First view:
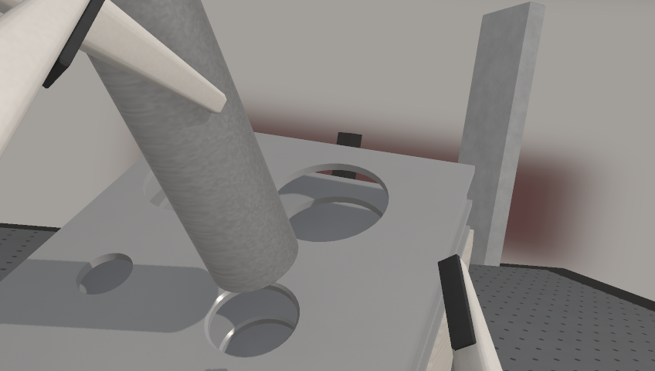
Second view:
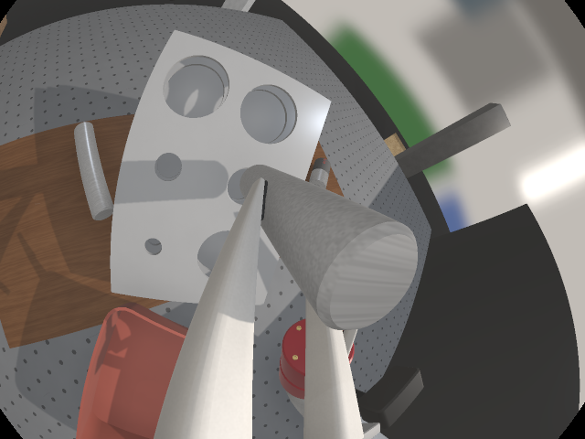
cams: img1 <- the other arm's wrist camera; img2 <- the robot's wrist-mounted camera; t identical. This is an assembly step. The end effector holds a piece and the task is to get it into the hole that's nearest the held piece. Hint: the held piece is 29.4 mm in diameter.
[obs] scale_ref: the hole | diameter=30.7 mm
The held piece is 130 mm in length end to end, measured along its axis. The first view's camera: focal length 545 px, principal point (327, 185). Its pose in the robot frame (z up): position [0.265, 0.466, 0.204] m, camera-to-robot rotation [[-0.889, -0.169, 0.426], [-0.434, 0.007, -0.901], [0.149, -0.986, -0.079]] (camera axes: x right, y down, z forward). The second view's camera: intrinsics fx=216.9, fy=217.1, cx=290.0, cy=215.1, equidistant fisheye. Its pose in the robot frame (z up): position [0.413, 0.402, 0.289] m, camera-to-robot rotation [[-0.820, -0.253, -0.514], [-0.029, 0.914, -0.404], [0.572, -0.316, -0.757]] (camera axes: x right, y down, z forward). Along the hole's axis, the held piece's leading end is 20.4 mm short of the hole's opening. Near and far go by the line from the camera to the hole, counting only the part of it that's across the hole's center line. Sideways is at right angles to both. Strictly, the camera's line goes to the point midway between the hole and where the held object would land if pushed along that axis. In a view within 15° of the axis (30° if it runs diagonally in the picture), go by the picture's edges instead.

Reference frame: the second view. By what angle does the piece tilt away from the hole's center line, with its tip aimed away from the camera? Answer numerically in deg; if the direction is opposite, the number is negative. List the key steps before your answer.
Tip at (258, 183)
50 mm back along its center line: (277, 199)
If it were straight, that would be at (291, 198)
The difference has a component of 11.1 px towards the camera
At about 1.6 px/mm, that's 11.1 / 1.6 = 6.9 mm
Its tail end leans asin(6.9 / 50) = 8° that way, so its tip points away from the camera
So: 8
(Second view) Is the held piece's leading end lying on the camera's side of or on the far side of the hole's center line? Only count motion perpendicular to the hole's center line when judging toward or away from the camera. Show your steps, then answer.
The second view: tip at (258, 183), hole at (245, 187)
The first view: tip at (256, 261), hole at (252, 316)
Let g be the gap along the axis, d the offset away from the second view's camera, and s the offset downward in the second view
s ≈ -7.1 mm
In the second view it looks 7.4 mm out along the axis: 0.34 g + 0.94 d + 0.05 s = 7.4
In the first view it looks 16.1 mm out along the axis: 0.66 g - 0.59 d - 0.46 s = 16.1
Solving: g = 20.3 mm, d = 0.9 mm
So: Far side
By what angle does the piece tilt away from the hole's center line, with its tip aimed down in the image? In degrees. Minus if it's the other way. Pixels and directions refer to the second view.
-5
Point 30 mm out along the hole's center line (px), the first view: (234, 253)
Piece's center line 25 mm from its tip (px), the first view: (229, 203)
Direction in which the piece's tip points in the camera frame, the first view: [0.25, 0.77, 0.58]
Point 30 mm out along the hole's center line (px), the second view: (258, 194)
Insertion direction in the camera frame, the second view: [-0.48, -0.29, 0.83]
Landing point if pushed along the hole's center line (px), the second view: (250, 180)
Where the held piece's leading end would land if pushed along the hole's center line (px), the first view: (267, 303)
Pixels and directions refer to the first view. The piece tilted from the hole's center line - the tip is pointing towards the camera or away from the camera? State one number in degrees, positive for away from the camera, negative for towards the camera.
-3
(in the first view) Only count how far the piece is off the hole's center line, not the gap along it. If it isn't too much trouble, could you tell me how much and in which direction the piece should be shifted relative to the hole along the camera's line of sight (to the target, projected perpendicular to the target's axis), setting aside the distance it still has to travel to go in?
3.8 mm toward the camera
